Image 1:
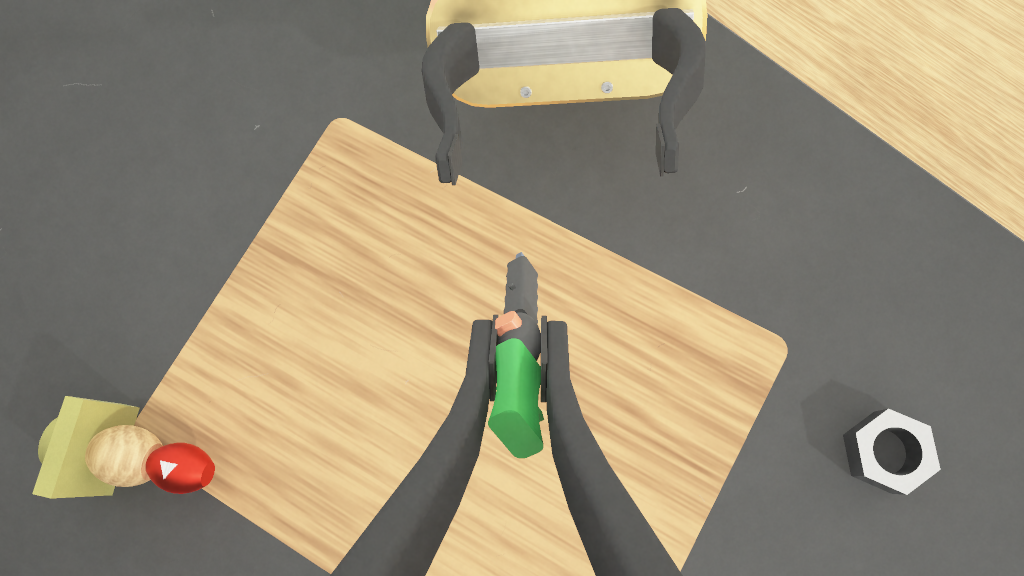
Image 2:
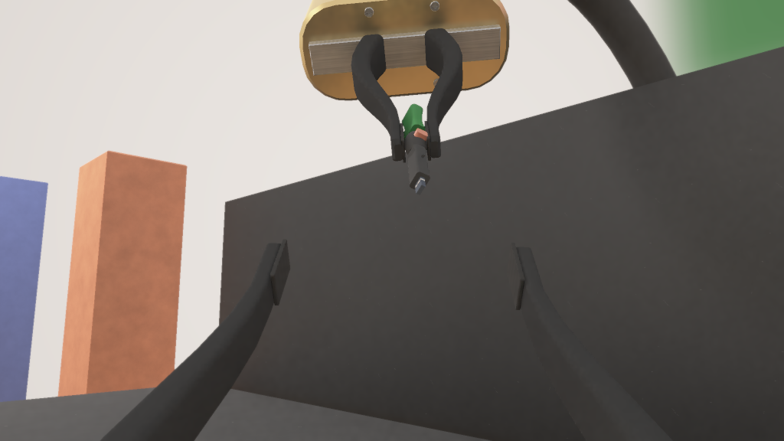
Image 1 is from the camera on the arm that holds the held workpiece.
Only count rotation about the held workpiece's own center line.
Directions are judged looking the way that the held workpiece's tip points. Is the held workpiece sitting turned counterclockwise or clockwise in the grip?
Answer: Counterclockwise

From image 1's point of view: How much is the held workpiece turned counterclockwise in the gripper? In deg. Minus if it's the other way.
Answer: +32

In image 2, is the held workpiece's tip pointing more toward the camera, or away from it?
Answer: Toward

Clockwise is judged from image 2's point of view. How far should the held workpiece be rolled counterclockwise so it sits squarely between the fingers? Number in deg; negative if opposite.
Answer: +32
